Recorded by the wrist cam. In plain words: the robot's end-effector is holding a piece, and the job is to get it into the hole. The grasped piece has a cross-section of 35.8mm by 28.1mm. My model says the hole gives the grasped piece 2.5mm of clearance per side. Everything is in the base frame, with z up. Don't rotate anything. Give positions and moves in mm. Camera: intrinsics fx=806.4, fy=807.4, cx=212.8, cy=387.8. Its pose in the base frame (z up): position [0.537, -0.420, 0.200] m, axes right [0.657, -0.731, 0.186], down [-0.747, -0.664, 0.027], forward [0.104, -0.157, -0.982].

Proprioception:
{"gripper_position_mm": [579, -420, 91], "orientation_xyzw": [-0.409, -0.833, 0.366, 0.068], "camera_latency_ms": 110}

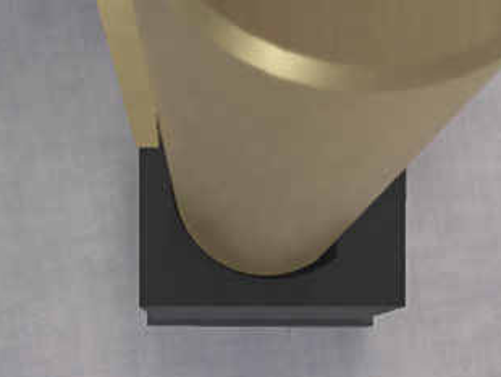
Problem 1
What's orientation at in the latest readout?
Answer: [-0.409, -0.833, 0.366, 0.068]
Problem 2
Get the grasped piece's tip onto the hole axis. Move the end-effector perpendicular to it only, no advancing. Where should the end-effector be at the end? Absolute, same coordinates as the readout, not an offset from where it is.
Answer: [581, -420, 91]
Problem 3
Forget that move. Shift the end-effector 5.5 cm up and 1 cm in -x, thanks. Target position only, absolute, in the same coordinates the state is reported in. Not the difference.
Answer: [569, -420, 146]
